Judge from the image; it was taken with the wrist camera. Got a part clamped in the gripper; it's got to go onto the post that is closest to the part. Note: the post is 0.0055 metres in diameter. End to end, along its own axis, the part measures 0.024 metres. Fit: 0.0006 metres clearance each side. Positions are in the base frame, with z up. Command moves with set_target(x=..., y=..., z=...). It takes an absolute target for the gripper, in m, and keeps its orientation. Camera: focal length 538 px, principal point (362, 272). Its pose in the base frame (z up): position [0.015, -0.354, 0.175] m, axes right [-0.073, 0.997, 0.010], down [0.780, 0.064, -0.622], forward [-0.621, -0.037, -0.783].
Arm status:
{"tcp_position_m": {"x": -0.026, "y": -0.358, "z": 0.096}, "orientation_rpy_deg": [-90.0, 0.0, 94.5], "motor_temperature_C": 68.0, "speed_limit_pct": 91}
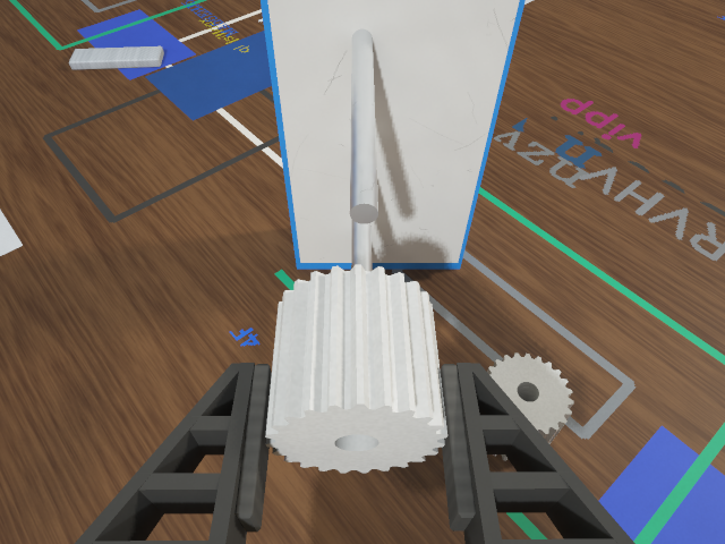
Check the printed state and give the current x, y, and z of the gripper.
{"x": -0.026, "y": -0.358, "z": 0.096}
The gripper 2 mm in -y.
set_target(x=-0.026, y=-0.360, z=0.096)
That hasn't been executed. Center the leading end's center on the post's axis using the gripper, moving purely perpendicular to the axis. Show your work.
Now at {"x": -0.026, "y": -0.358, "z": 0.096}
Move by {"x": 0.000, "y": 0.002, "z": 0.006}
x: -0.026 + 0.000 = -0.026
y: -0.358 + 0.002 = -0.356
z: 0.096 + 0.006 = 0.102
Answer: set_target(x=-0.026, y=-0.356, z=0.102)
